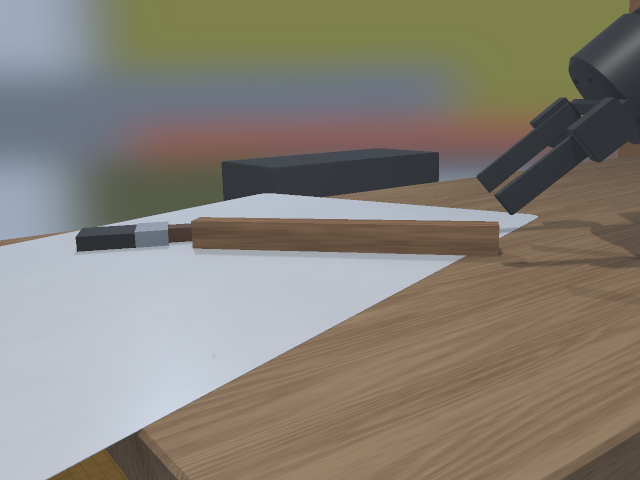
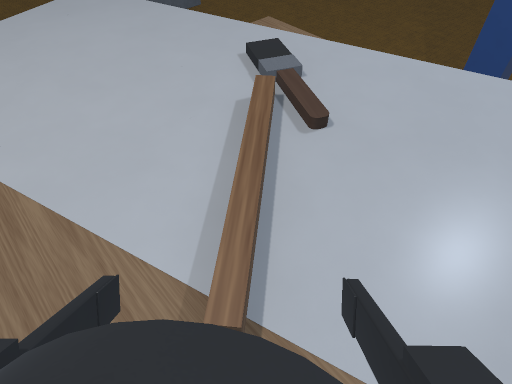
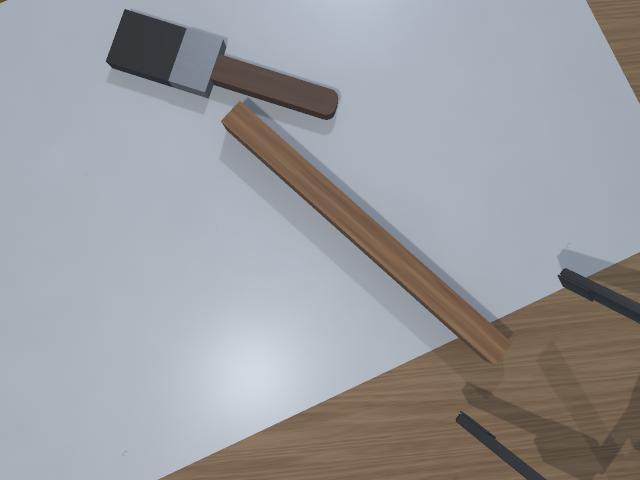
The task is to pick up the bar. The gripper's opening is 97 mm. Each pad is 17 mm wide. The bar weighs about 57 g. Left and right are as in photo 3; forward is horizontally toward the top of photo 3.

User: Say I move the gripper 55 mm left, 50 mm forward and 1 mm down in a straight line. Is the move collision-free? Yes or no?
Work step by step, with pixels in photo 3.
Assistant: Path of the gripper's tip: (513, 346) to (419, 261)
Height above the table: 43 mm to 43 mm
Nothing is in the way.
Answer: Yes
